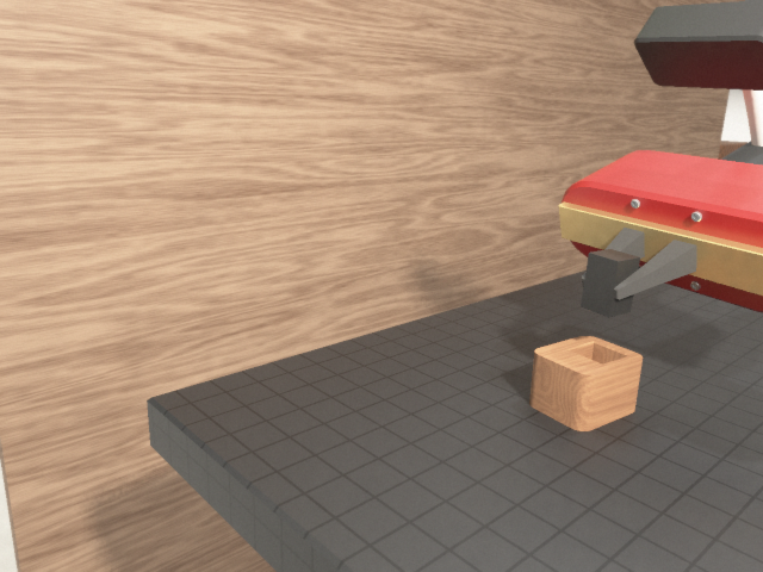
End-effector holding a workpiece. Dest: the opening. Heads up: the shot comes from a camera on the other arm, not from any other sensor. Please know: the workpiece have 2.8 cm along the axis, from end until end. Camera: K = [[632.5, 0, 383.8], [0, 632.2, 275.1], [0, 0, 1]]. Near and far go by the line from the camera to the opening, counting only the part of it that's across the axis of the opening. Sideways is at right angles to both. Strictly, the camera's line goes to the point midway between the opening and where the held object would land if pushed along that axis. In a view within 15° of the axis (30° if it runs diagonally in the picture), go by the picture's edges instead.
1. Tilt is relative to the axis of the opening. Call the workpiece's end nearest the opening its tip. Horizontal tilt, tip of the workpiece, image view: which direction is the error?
Left
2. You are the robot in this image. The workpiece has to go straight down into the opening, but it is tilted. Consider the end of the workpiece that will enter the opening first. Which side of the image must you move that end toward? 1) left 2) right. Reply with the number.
2
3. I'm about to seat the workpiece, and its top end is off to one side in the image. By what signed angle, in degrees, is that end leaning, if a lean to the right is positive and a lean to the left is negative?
2°
